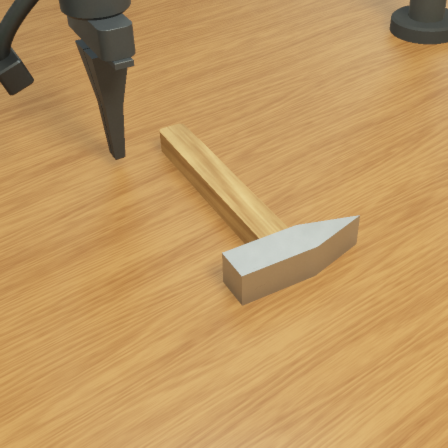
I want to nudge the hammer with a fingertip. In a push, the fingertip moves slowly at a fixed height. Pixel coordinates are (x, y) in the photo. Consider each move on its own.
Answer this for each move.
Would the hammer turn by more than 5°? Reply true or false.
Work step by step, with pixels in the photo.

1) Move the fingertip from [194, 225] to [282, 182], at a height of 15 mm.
Center of mass: [277, 249]
Looking along the push, its line passes 67 mm left of the center of mass.
Pushing on the left turns it clockwise.
Answer: true

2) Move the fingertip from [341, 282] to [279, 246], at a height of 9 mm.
Center of mass: [277, 249]
Looking along the push, its line passes 10 mm right of the center of mass.
Pushing on the right turns it counterclockwise.
Answer: true

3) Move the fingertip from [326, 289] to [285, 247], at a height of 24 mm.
Center of mass: [277, 249]
Looking along the push, its line passes 1 mm right of the center of mass.
That leaves almost no lever to turn it.
Answer: false

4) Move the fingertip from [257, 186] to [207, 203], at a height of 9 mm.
Center of mass: [277, 249]
Looking along the push, its line passes 90 mm right of the center of mass.
Pushing on the right turns it counterclockwise.
Answer: true

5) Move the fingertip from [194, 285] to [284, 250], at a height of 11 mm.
Center of mass: [277, 249]
The line of the push goes through the center of mass.
That leaves almost no lever to turn it.
Answer: false

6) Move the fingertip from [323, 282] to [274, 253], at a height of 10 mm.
Center of mass: [277, 249]
Looking along the push, its line passes 1 mm left of the center of mass.
That leaves almost no lever to turn it.
Answer: false

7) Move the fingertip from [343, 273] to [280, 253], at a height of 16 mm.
Center of mass: [277, 249]
Looking along the push, its line passes 4 mm left of the center of mass.
That leaves almost no lever to turn it.
Answer: false

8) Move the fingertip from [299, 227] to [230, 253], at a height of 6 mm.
Center of mass: [277, 249]
Looking along the push, its line passes 24 mm right of the center of mass.
Pushing on the right turns it counterclockwise.
Answer: true
